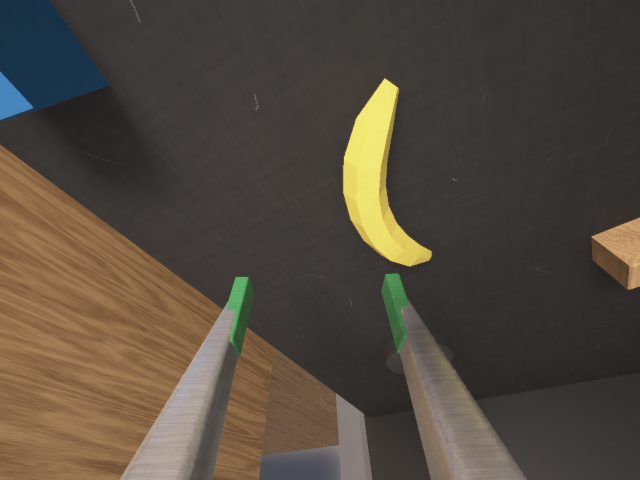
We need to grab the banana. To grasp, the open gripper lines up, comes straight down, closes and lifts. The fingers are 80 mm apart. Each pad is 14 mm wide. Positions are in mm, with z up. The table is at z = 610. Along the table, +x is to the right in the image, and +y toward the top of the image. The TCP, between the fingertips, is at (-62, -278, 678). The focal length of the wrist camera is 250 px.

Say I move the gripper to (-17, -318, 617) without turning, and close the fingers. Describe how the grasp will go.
A finger hits the banana on the way in.

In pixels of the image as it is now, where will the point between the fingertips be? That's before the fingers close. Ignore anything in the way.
(367, 258)
